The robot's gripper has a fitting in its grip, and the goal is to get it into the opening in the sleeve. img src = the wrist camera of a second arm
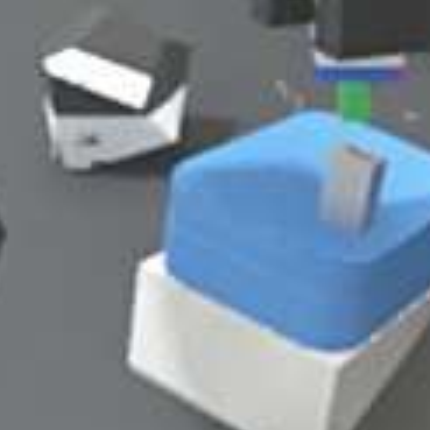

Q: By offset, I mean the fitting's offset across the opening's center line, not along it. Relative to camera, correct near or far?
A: Far
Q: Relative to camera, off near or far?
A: Near
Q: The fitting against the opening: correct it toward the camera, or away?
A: away
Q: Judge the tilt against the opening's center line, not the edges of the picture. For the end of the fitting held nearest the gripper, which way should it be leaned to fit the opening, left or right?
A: right
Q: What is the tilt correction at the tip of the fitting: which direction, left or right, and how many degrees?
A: Left, 7°
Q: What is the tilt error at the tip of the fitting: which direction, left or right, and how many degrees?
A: Right, 7°
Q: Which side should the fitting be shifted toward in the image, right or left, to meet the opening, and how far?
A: Right, 1.7 mm
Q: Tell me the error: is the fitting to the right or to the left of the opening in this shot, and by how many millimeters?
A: To the left, 1.7 millimeters
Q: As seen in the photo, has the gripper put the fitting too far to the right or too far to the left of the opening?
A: It has put it too far to the left.
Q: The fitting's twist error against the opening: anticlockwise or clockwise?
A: The twist error is anticlockwise.
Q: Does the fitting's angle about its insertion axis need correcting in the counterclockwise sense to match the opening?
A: No.
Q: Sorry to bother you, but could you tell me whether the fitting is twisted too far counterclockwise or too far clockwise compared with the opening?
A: Counterclockwise
